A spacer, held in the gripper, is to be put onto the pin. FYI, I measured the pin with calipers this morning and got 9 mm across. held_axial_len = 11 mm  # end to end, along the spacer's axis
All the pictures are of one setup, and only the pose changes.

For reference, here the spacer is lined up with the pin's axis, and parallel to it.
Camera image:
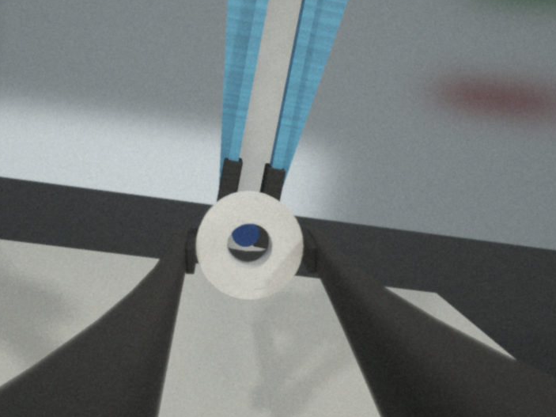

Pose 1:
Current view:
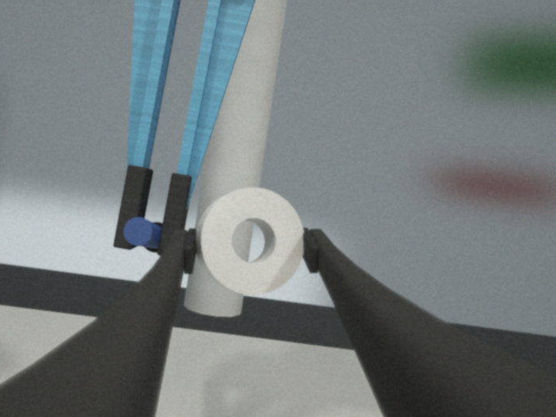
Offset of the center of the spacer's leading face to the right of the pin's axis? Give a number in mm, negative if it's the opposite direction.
33.2
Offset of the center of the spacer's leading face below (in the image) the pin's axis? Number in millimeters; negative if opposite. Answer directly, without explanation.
3.7
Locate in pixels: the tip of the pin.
[137, 231]
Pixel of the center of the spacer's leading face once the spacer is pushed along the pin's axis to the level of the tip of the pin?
[242, 243]
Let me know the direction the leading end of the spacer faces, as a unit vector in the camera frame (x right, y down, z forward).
[-0.22, 0.13, 0.97]
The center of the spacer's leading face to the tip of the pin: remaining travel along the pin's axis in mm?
Unclear from nearly end-on: about 1 to 20 mm. A look from the side would help.

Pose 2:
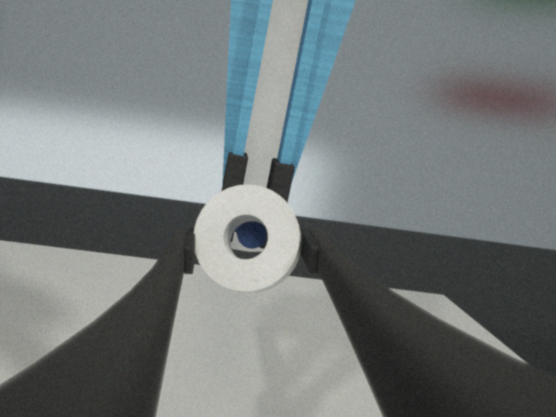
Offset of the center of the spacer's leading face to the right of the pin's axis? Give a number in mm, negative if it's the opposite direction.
-0.3
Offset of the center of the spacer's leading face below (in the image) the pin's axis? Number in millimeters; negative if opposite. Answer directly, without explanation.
1.9
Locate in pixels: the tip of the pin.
[251, 233]
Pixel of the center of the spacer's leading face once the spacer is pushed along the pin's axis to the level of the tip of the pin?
[250, 240]
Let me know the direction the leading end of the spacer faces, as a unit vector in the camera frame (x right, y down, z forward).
[0.17, 0.23, 0.96]
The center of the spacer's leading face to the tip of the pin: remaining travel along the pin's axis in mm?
Unclear from nearly end-on: about 0 to 10 mm. A look from the side would help.

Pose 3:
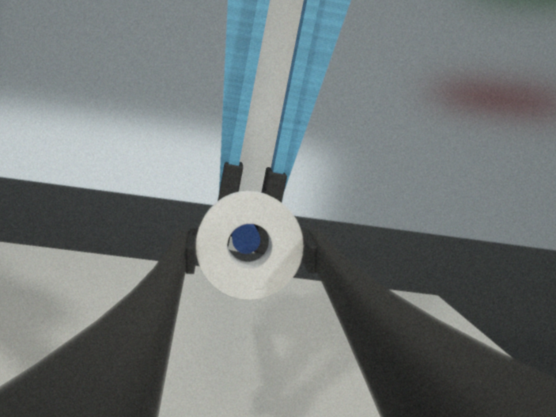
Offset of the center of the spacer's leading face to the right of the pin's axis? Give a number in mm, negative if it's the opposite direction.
-0.1
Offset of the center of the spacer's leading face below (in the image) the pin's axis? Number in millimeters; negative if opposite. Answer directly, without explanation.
-1.6
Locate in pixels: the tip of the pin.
[246, 239]
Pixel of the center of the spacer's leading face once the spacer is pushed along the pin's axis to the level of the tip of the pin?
[245, 234]
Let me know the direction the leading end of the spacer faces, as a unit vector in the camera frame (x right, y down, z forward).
[-0.02, -0.02, 1.00]
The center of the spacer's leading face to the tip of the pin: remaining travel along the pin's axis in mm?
Unclear from nearly end-on: about 3 to 21 mm. A look from the side would help.
